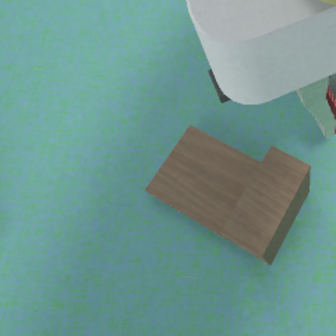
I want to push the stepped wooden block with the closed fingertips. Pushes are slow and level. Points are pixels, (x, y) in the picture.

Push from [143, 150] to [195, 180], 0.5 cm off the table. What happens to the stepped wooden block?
It slides along with almost no turn.
